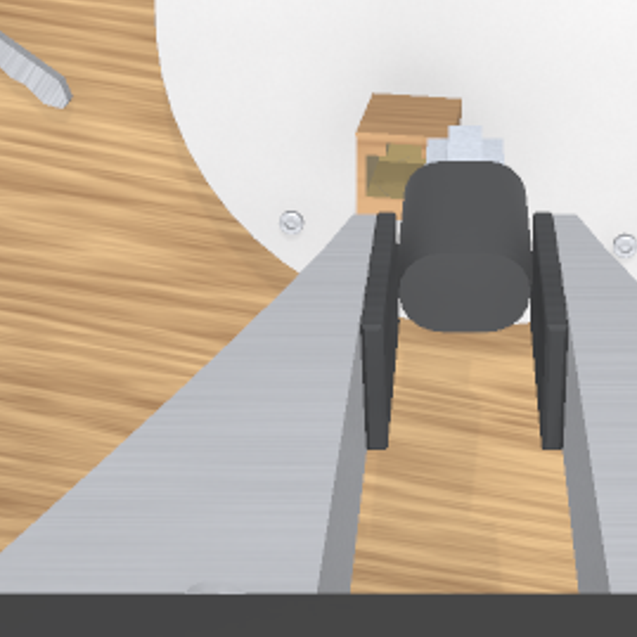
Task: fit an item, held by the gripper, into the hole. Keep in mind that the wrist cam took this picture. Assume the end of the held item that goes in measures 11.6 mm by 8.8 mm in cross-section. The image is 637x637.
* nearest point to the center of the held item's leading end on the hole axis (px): [401, 183]

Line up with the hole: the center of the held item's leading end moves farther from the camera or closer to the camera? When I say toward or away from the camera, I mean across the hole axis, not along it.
farther
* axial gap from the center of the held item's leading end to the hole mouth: 2 mm
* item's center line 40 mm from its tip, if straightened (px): [440, 278]

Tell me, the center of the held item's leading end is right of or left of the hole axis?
right

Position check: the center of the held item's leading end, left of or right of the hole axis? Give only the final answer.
right
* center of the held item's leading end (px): [465, 158]
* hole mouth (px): [403, 178]
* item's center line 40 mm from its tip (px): [464, 279]
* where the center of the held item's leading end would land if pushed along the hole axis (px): [466, 153]
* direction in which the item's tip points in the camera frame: [0.00, -0.48, 0.88]
